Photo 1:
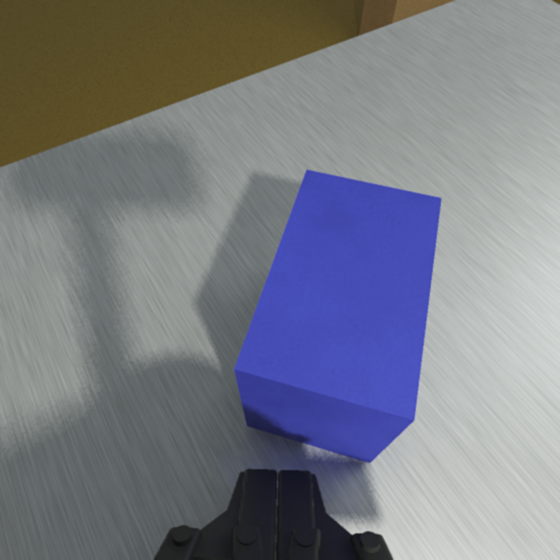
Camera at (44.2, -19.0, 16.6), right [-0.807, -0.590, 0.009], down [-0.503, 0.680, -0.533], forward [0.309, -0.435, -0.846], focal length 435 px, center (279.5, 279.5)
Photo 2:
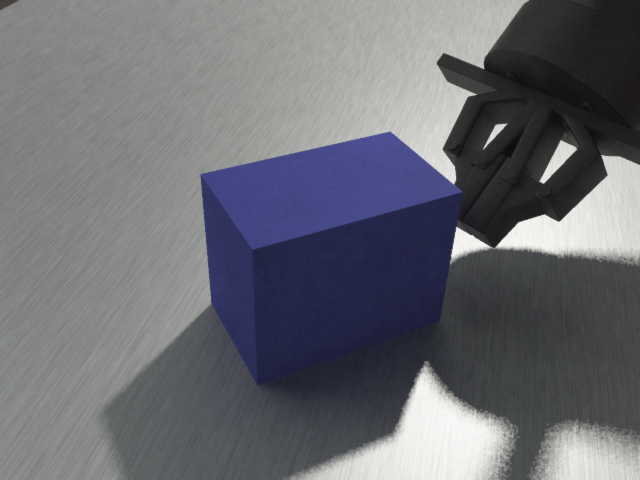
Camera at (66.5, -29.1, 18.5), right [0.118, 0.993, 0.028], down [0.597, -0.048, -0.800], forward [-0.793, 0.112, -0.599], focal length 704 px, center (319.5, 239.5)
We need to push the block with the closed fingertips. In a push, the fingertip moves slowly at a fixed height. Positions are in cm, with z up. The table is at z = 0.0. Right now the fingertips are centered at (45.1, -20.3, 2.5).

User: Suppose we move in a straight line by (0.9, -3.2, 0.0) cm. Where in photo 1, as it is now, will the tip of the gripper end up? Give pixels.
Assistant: (313, 388)

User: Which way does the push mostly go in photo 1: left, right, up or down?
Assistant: up

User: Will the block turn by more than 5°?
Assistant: No.

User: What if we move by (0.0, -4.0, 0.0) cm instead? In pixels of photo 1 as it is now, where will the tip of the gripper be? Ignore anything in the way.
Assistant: (348, 386)

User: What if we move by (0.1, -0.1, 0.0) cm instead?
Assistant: (275, 488)

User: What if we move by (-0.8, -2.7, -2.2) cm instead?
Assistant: (340, 448)
